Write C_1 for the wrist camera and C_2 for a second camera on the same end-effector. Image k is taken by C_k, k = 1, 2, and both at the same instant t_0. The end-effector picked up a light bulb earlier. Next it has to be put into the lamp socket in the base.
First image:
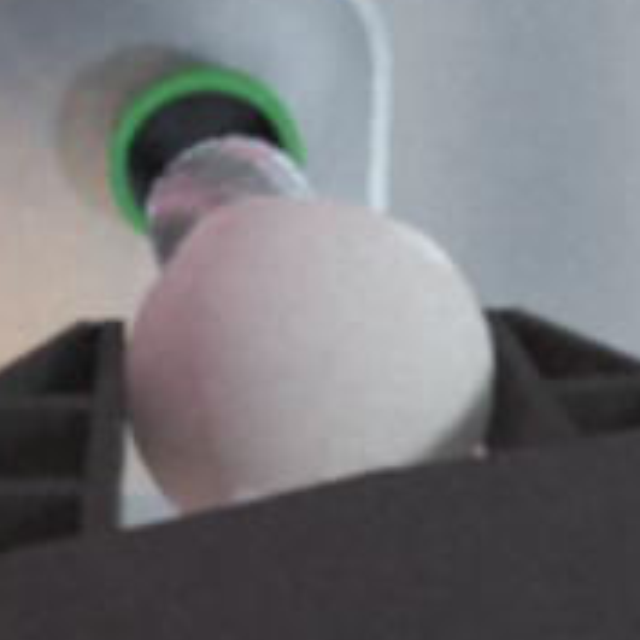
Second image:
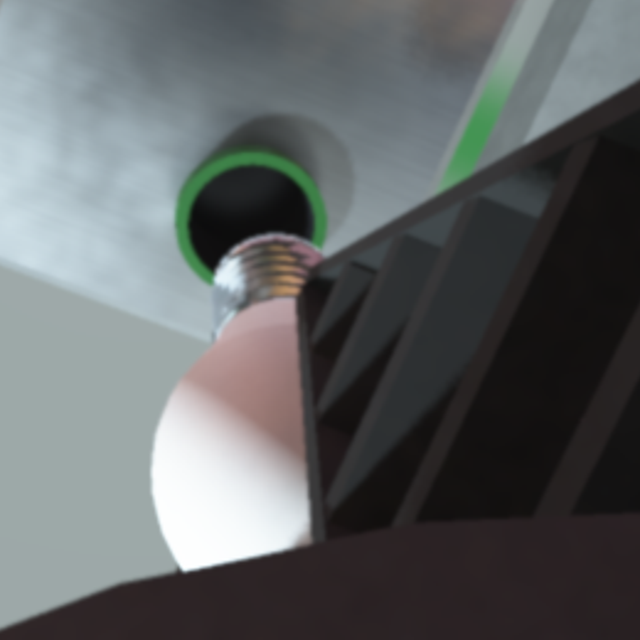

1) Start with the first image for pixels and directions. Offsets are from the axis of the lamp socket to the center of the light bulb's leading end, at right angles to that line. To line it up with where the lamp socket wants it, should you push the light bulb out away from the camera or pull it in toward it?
Push out
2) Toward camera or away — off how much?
1.4 mm toward the camera.
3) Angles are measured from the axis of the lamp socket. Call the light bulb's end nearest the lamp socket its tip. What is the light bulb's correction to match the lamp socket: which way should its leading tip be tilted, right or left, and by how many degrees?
Right, 6 degrees
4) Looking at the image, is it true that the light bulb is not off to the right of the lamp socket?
No
